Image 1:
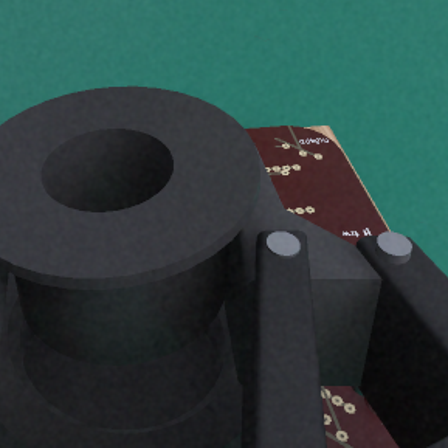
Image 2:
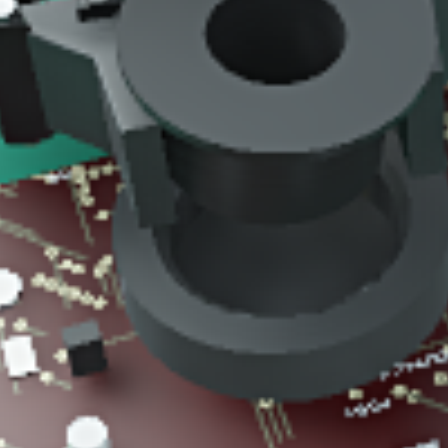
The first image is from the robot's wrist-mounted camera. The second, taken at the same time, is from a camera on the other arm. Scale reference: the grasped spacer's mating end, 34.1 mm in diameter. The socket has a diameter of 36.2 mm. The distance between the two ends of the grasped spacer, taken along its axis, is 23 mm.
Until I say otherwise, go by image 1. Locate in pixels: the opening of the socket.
(122, 327)

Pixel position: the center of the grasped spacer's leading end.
(122, 279)

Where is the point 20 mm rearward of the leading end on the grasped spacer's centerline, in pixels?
(108, 182)

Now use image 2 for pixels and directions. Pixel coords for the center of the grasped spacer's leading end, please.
(271, 138)

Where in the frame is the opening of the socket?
(281, 216)

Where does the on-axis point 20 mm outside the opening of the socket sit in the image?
(270, 129)

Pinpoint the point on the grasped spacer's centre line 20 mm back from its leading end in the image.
(275, 47)

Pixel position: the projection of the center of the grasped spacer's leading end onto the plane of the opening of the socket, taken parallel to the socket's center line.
(279, 202)

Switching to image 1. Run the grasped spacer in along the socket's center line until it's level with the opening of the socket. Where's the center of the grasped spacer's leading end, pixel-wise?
(121, 341)

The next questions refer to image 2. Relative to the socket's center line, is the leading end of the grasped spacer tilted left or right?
left

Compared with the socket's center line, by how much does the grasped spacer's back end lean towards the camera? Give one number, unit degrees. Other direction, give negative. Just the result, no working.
1.9

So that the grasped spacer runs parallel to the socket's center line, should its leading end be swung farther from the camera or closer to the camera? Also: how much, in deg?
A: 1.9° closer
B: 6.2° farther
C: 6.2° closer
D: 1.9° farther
A

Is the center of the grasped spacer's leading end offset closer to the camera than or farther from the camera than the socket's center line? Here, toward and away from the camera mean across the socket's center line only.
farther

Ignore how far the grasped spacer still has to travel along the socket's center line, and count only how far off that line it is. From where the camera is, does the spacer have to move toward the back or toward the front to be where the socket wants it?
front

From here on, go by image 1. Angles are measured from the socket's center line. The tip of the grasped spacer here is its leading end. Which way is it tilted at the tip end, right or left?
right

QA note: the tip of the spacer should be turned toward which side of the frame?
Left

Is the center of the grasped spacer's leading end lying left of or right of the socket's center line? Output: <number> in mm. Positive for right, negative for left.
0
